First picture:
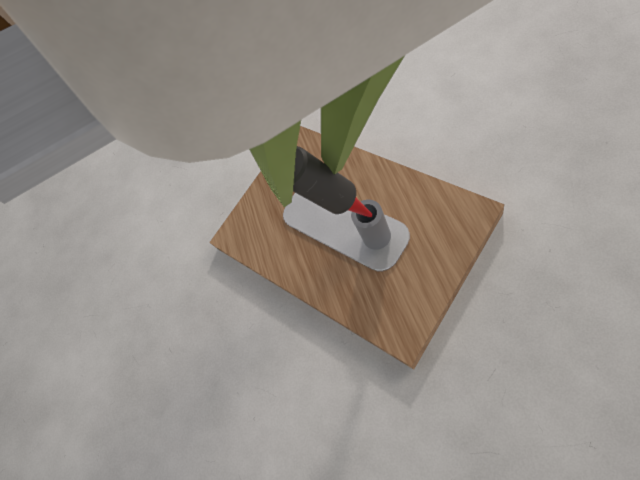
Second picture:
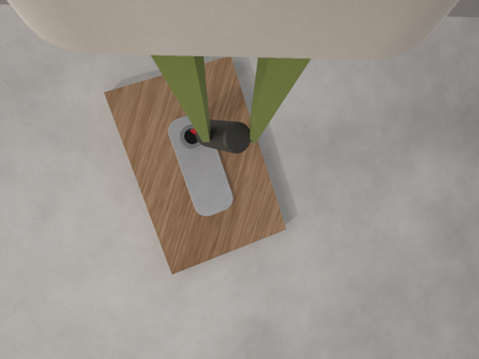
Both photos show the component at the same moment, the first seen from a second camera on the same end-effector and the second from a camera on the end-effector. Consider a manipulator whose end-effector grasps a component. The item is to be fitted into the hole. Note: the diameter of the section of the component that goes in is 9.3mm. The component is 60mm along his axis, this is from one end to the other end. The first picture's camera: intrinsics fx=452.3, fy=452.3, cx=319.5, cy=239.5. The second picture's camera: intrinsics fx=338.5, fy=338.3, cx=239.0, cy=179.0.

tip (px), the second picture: [191, 130]
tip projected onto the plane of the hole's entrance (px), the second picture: [191, 131]
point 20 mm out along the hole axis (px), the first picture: [357, 192]
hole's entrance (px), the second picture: [192, 136]
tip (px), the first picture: [370, 215]

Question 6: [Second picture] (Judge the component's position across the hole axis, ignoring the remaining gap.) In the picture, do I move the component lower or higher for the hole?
Move it lower in the picture.

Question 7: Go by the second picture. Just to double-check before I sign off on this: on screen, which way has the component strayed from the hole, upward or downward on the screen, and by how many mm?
Upward, 3.4 mm
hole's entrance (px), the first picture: [366, 213]
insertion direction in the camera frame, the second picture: [-0.21, -0.06, 0.98]
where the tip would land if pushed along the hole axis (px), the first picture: [371, 217]
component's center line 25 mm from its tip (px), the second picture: [208, 133]

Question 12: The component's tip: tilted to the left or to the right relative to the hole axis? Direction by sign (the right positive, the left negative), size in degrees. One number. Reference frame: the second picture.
-17.7

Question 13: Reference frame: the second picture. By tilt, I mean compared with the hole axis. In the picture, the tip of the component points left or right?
left
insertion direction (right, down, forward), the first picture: [0.29, 0.40, 0.87]
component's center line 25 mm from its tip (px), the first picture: [341, 197]
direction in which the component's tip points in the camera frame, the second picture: [-0.49, -0.18, 0.85]

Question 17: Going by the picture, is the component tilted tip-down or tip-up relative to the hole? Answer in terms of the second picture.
tip-up

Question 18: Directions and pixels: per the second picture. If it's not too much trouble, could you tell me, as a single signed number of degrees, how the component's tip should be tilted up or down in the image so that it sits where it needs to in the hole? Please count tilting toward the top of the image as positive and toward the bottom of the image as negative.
-7.2°
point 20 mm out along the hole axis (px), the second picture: [194, 134]
